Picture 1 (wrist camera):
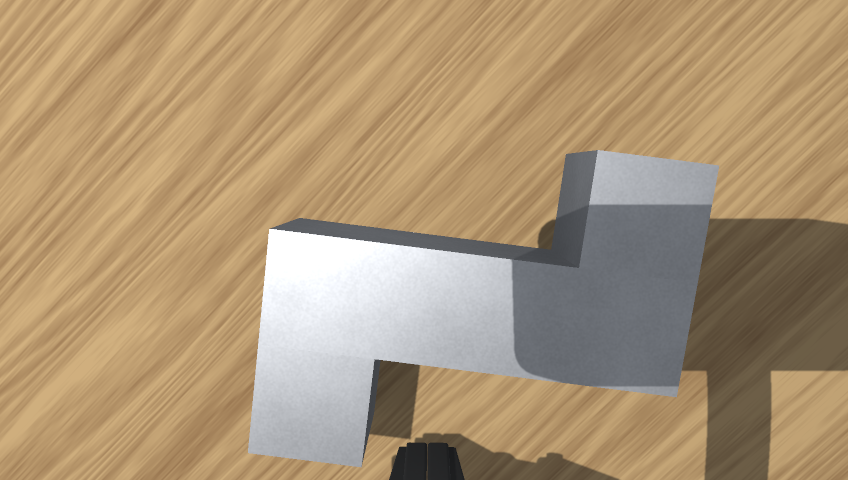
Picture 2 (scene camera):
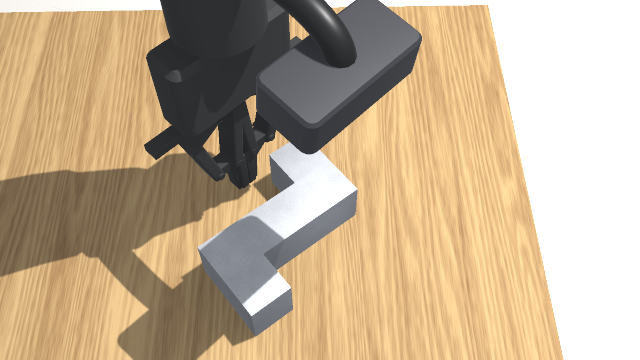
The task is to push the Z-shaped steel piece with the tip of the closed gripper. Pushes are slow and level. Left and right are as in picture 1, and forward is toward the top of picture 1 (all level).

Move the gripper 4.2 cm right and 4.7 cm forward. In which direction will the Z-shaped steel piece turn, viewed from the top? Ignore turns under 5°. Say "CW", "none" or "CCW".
CCW
